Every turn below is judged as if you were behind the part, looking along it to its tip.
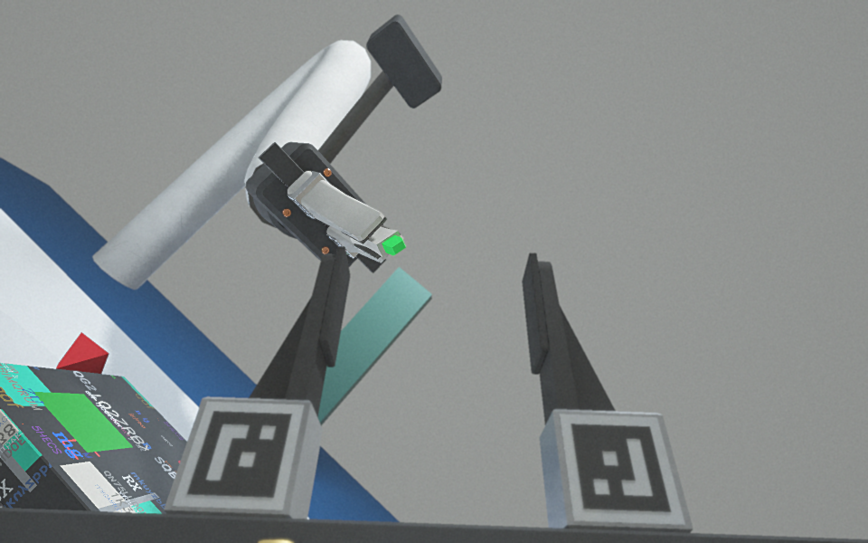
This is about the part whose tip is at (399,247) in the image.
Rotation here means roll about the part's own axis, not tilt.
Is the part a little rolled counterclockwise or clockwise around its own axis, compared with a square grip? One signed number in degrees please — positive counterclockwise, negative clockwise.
16
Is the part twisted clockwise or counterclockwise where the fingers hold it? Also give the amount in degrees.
Counterclockwise, 16°
